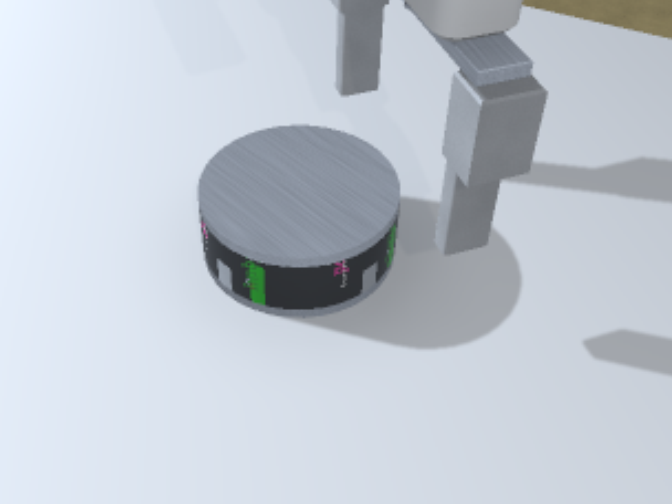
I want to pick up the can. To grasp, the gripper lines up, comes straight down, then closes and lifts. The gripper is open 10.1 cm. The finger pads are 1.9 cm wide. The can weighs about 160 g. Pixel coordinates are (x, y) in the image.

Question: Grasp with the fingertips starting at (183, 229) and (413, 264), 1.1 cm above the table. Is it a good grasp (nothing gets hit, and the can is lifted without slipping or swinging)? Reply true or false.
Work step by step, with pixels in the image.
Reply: Way in: clear.
The fingers overlap it by 2.4 cm from their tips.
Width at the pads: 8.4 cm
Once gripped, the pads press on it about 10° from head-on.
Weight: about 160 g
Center of mass: (299, 216), 1.2 cm horizontally from the middle of where it's gripped
The pads can hold that.
Answer: true
